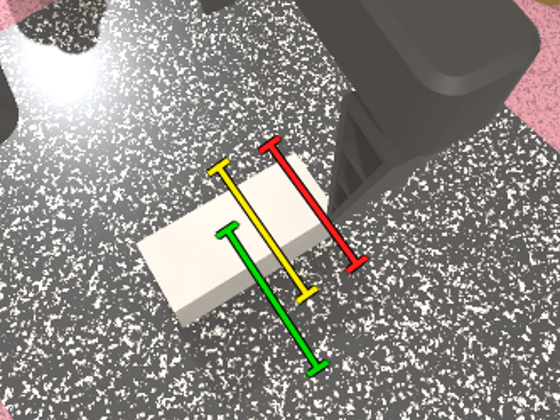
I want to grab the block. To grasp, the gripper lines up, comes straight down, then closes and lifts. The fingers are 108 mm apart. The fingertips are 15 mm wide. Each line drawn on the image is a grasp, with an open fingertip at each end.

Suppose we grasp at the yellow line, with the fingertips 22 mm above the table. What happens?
It's held firmly, and lifts cleanly.
